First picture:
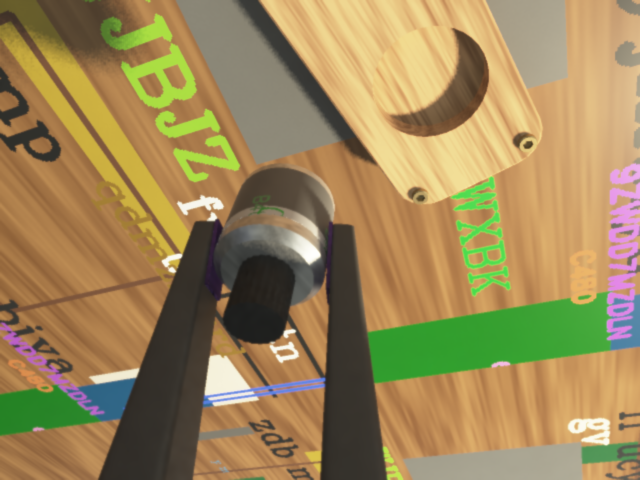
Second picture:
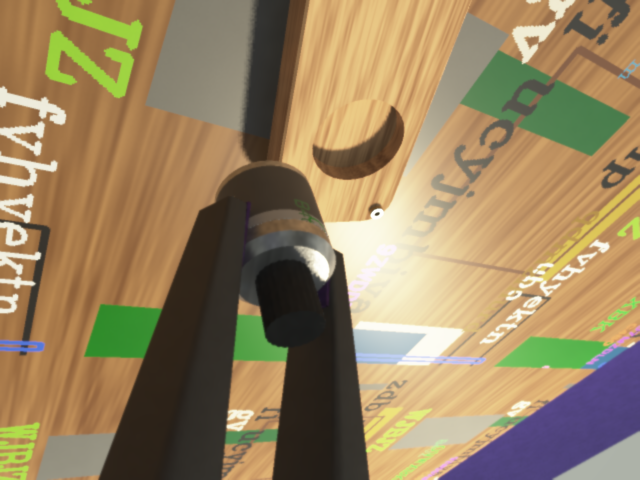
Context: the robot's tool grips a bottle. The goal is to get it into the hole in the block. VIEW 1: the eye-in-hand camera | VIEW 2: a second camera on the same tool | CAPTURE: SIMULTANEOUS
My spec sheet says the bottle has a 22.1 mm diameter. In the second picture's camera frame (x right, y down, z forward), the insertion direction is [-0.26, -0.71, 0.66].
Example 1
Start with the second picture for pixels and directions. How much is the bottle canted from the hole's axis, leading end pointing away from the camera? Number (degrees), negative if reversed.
+2
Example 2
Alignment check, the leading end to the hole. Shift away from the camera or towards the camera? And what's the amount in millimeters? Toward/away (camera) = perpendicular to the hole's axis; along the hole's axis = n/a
away, 24 mm
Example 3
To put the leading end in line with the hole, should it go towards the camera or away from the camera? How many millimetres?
away, 24 mm
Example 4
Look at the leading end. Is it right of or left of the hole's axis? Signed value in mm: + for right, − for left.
-29
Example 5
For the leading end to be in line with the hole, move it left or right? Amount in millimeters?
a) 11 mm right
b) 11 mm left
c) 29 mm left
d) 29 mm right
d
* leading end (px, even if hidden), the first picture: [287, 200]
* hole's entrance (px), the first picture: [429, 85]
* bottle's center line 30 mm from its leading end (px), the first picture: [262, 292]
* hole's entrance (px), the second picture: [358, 142]
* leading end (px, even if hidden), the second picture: [262, 195]
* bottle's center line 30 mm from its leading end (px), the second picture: [287, 296]
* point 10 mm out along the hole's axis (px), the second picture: [369, 162]
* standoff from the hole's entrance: 32 mm
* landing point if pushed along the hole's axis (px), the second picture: [242, 118]
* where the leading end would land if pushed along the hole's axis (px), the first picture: [301, 134]
